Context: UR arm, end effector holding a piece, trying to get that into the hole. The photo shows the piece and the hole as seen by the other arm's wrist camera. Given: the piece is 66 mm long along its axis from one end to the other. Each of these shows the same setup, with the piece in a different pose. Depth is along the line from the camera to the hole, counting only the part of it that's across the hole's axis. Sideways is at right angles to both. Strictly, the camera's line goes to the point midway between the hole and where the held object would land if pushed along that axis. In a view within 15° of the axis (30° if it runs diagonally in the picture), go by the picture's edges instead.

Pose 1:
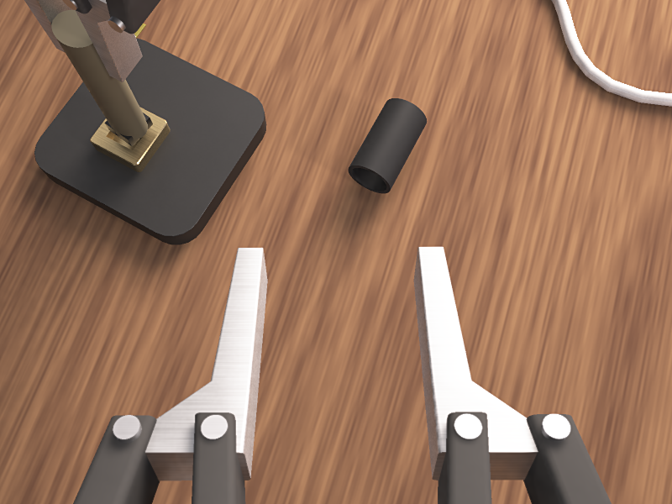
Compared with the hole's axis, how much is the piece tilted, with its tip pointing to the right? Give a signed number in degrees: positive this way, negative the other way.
0
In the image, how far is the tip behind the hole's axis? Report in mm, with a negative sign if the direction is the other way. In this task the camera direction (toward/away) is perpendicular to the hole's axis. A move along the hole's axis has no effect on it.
-1.8
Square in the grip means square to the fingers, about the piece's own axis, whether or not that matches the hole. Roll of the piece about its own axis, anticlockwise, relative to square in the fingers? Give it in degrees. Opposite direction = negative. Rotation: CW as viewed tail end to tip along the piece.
-8
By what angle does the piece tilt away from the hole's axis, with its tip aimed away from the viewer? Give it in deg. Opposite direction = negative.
0
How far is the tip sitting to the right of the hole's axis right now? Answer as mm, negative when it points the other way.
1.7
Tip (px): (133, 131)
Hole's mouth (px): (128, 130)
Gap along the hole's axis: 1.2 mm

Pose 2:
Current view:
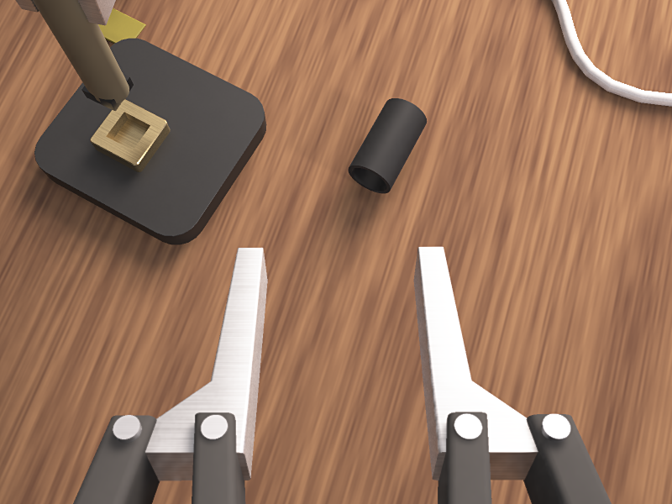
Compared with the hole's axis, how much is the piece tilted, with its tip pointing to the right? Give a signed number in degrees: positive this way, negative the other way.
0
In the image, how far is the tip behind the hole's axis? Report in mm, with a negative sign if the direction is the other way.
1.0
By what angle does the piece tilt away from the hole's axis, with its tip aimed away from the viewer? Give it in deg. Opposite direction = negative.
0
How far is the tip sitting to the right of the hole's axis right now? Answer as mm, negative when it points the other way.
1.4
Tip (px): (113, 96)
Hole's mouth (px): (128, 130)
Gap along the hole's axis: 23.9 mm

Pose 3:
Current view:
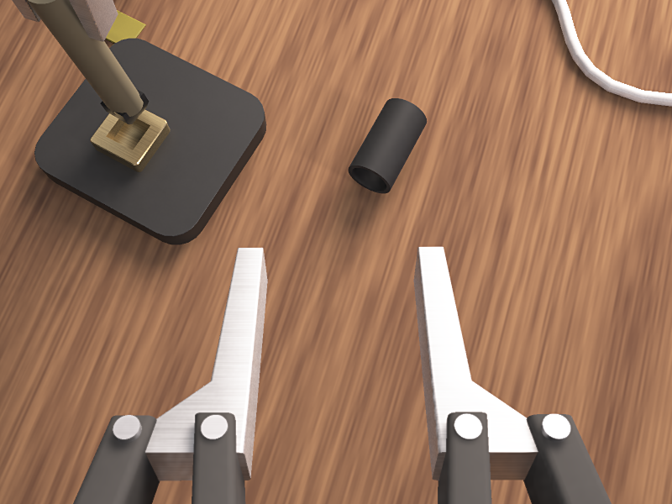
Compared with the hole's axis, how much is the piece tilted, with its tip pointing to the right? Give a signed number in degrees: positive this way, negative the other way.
5
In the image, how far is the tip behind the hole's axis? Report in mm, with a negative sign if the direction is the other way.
3.1
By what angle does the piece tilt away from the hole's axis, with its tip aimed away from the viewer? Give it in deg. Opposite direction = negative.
-10
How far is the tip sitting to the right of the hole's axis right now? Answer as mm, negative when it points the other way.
4.7
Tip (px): (131, 111)
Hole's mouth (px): (128, 130)
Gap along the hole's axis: 6.6 mm

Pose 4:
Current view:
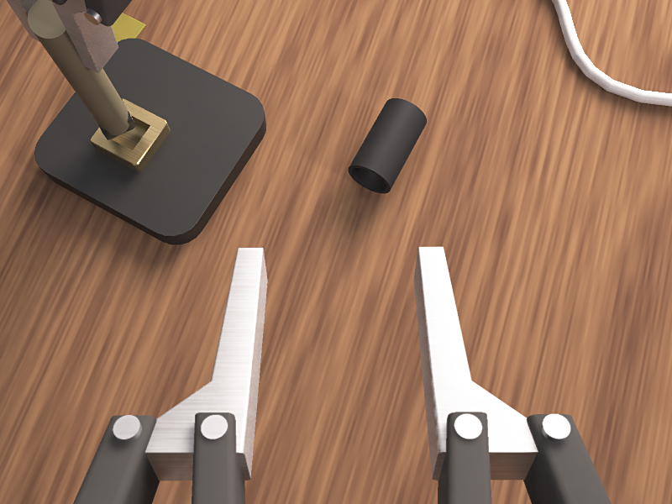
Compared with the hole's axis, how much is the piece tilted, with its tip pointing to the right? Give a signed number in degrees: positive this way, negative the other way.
2
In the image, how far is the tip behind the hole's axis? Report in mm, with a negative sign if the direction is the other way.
2.2
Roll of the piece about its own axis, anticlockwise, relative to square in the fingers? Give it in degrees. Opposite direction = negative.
-32
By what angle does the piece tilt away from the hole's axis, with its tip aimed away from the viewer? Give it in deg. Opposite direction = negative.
-2
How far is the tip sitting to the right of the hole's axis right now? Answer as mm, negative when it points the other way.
-2.2
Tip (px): (118, 125)
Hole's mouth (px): (128, 130)
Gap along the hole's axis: 3.1 mm

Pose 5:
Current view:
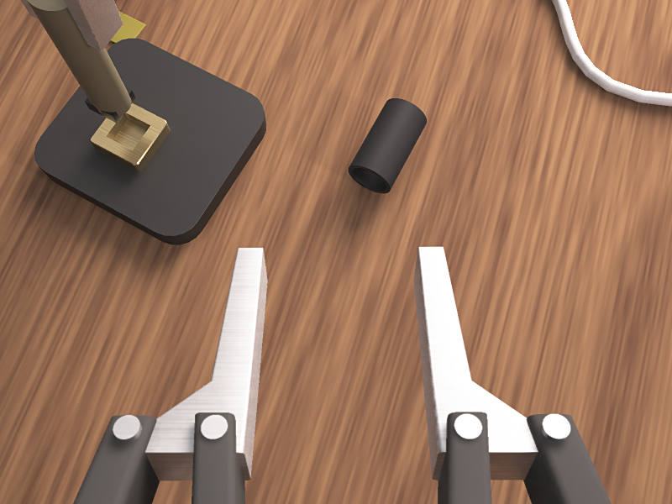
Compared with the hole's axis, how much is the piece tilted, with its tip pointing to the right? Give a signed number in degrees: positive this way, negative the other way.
0
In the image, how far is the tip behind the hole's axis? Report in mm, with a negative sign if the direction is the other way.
0.0
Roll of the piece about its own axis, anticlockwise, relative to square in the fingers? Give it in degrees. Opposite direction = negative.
0
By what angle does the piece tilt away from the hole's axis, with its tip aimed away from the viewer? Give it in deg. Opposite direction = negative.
0
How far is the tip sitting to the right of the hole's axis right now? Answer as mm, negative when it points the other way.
0.0
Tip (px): (115, 108)
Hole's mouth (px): (128, 130)
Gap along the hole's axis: 17.9 mm

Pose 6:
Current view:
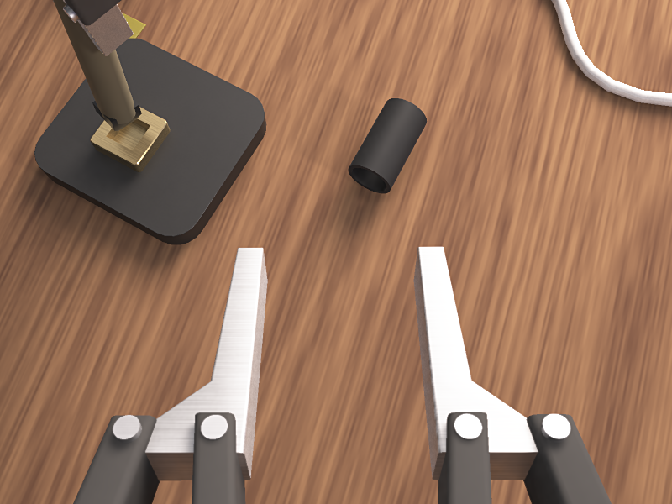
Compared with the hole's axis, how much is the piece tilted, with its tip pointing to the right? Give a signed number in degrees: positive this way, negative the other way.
-6
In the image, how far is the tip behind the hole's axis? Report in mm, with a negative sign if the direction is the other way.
0.1
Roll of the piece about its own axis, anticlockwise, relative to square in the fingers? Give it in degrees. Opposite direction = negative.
-1
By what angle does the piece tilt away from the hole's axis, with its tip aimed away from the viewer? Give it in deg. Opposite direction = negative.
-6
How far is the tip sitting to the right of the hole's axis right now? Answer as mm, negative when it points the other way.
0.0
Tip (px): (121, 118)
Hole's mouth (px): (128, 130)
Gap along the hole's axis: 10.2 mm

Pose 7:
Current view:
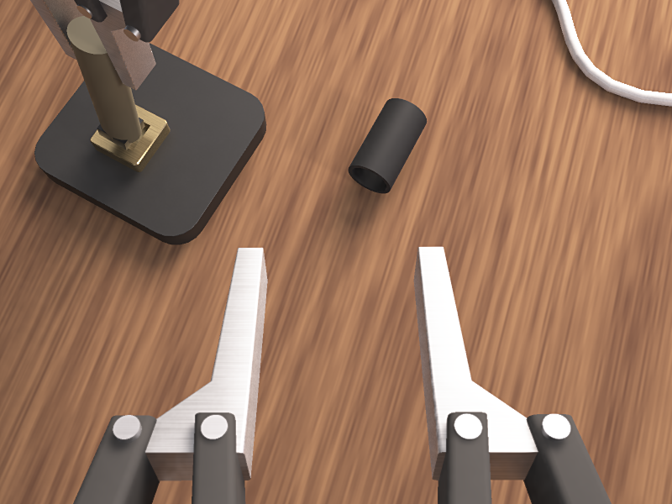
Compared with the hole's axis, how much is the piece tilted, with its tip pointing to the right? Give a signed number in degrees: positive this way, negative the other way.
-6
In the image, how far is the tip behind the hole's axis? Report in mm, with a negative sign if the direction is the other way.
-2.4
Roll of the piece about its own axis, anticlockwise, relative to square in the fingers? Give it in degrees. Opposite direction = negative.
0
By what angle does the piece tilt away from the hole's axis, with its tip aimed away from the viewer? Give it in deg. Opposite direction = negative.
4
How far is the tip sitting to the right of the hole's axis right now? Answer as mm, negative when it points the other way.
-2.3
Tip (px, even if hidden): (123, 134)
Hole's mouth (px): (128, 130)
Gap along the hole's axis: 3.0 mm

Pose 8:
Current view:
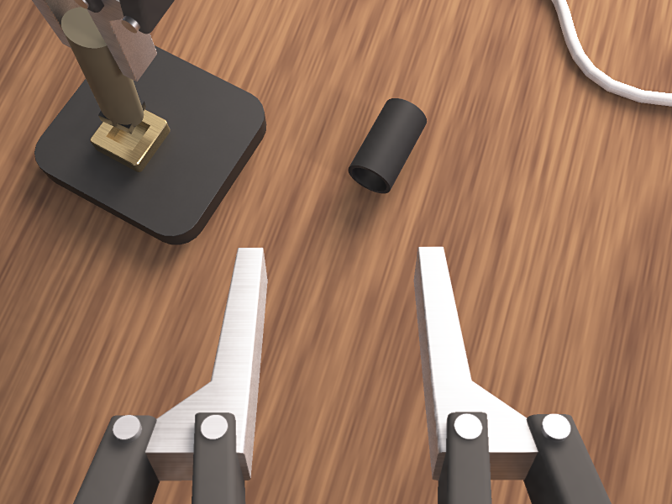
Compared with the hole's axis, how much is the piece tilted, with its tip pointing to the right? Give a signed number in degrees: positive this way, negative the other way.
-3
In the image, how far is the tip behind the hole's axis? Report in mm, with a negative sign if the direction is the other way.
-1.9
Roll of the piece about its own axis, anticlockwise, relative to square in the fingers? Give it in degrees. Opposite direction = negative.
7
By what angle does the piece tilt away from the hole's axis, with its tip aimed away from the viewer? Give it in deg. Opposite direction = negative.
9
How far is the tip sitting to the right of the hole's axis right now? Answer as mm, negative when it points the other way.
1.5
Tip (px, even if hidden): (125, 117)
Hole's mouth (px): (128, 130)
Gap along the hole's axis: 12.4 mm
